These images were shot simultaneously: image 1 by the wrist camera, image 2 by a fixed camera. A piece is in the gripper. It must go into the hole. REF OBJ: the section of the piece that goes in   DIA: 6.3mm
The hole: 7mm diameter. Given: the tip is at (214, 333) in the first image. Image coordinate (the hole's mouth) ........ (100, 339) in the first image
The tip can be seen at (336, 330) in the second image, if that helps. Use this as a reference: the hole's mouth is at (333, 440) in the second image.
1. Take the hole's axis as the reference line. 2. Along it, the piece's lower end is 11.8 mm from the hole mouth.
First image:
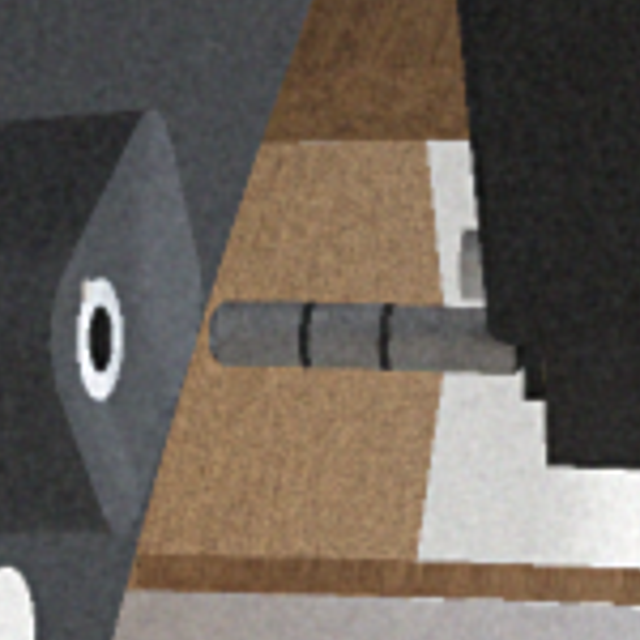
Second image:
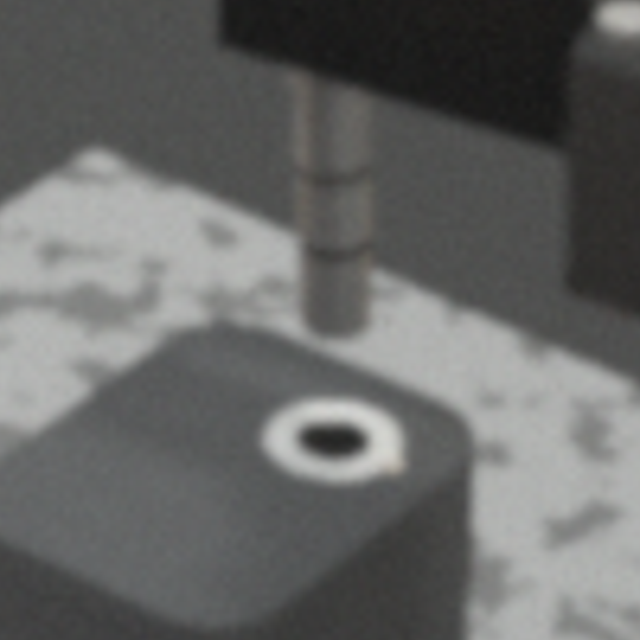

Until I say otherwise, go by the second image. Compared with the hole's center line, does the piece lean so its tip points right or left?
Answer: right
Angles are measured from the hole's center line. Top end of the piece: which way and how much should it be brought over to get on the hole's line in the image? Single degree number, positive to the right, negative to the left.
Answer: 2°
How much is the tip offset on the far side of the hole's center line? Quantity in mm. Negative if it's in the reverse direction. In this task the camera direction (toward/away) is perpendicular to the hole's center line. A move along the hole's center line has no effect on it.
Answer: 0
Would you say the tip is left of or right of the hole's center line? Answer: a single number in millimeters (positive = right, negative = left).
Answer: 0
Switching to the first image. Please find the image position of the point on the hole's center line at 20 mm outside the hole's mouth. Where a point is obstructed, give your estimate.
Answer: (296, 335)
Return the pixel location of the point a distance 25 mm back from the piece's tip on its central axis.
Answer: (473, 340)
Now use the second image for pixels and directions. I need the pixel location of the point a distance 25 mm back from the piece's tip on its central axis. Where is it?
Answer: (329, 83)
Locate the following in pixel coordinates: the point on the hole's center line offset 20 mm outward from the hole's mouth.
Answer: (336, 249)
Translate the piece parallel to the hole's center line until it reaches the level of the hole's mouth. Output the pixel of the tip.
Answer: (334, 442)
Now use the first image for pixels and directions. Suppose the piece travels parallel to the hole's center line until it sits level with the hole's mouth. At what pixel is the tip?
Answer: (100, 336)
